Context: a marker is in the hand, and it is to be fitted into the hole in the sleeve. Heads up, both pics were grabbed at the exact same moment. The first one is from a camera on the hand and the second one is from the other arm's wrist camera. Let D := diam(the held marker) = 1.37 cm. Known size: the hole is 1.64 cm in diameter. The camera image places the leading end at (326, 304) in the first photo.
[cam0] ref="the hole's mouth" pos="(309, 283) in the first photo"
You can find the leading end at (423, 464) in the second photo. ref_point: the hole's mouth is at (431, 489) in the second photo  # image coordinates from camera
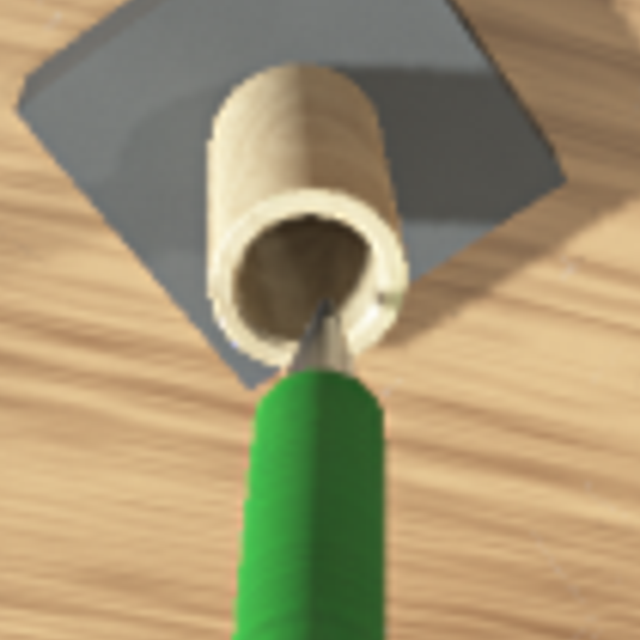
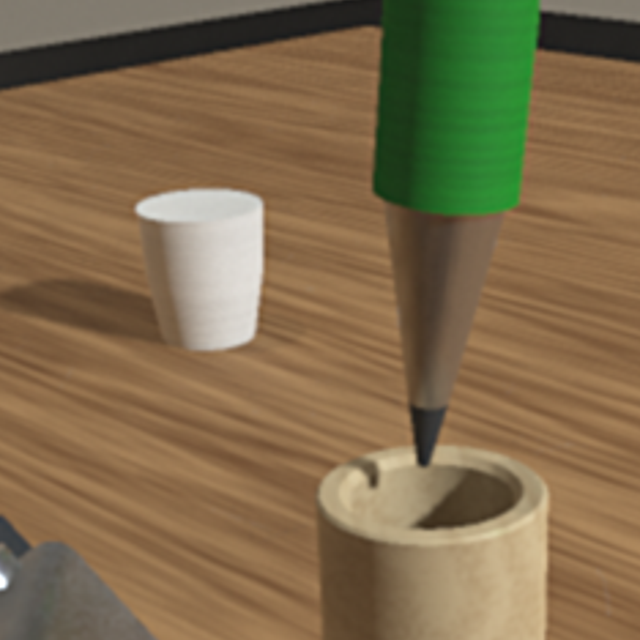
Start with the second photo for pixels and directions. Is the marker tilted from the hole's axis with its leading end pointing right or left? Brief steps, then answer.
Leading end at (423, 464)
30 mm back along its center line: (448, 165)
If it were straight, that would be at (418, 163)
The difference has a component of 29.1 px right
At about 10.96 px/mm, that's 29.1 / 10.96 = 2.7 mm
Its tail end leans asin(2.7 / 30) = 5° that way, so its leading end points left
Final answer: left
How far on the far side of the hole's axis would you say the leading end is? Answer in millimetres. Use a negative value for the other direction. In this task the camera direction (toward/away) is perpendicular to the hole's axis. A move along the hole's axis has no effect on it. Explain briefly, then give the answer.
The second photo: leading end at (423, 464), hole at (431, 489)
The first photo: leading end at (326, 304), hole at (309, 283)
Let g be the gap along the axis, d the offset away from the second photo's camera, and s the offset to the right in the second photo
s ≈ -0.8 mm
In the second photo it looks 2.5 mm out along the axis: 0.91 g + 0.42 d = 2.5
In the first photo it looks 2.7 mm out along the axis: 0.42 g + 0.84 d + 0.33 s = 2.7
Solving: g = 1.5 mm, d = 2.8 mm
Final answer: 2.8
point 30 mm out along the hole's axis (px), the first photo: (323, 408)
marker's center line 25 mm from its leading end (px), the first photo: (320, 415)
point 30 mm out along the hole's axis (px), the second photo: (427, 187)
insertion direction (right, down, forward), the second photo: [0.02, 0.90, 0.44]
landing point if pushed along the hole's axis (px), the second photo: (423, 478)
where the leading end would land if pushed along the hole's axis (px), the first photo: (326, 298)
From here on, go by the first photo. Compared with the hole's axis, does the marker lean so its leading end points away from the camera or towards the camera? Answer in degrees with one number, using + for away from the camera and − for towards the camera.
-1
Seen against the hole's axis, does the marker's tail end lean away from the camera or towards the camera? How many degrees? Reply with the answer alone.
1° away
